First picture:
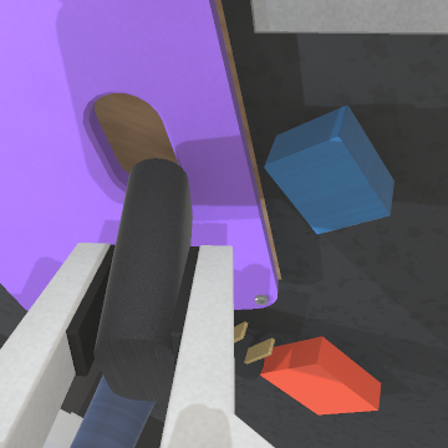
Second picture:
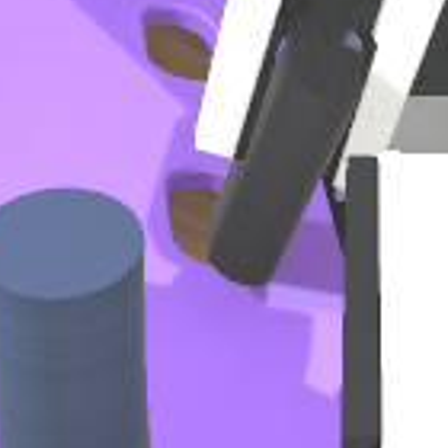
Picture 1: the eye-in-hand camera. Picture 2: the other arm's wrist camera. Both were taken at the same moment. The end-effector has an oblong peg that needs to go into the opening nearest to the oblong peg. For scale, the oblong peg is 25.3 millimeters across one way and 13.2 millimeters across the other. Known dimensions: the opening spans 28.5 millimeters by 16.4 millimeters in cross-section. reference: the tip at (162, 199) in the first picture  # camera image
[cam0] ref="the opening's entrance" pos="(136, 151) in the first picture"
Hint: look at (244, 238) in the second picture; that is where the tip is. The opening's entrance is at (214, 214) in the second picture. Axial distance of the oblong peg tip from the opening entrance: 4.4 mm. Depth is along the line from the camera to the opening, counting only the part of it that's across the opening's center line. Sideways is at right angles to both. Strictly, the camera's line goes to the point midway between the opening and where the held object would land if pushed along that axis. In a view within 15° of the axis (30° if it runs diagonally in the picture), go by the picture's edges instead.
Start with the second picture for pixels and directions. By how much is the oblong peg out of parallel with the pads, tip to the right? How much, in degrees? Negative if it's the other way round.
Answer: -3

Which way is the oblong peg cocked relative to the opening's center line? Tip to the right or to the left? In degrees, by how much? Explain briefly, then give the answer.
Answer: Tip at (244, 238)
30 mm back along its center line: (300, 114)
If it were straight, that would be at (285, 108)
The difference has a component of 15.8 px to the right
At about 5.75 px/mm, that's 15.8 / 5.75 = 2.7 mm
Its tail end leans asin(2.7 / 30) = 5° that way, so its tip points to the left
So: 5° left

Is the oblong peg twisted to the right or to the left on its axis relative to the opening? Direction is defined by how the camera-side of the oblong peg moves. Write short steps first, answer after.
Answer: Across its tip, its midline runs from (210, 227) to (278, 248)
Matched to the opening, that would run from (210, 232) to (277, 243)
So it's rolled about 11° to the left
So: left

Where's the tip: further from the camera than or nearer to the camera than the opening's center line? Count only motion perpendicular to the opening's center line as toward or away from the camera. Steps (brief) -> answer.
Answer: The second picture: tip at (244, 238), opening at (214, 214)
The first picture: tip at (162, 199), opening at (136, 151)
Let g be the gap along the axis, d the offset away from the second picture's camera, and s the offset to the right in the second picture
s ≈ 6.7 mm
In the second picture it looks -2.6 mm out along the axis: 0.79 g + 0.61 d - 0.01 s = -2.6
In the first picture it looks 8.4 mm out along the axis: 0.66 g - 0.72 d - 0.22 s = 8.4
Solving: g = 4.3 mm, d = -9.8 mm
So: nearer

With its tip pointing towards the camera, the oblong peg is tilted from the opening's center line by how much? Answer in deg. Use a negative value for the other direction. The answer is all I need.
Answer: -1

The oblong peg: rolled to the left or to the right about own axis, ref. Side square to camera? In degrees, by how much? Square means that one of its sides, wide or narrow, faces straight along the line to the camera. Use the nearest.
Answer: 12° right
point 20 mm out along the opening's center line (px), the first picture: (113, 214)
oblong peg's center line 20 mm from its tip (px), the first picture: (154, 267)
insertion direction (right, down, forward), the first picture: [0.05, -0.74, 0.68]
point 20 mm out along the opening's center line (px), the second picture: (239, 131)
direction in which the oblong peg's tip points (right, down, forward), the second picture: [-0.36, 0.76, 0.54]
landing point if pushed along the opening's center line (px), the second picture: (238, 255)
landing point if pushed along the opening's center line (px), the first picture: (165, 187)
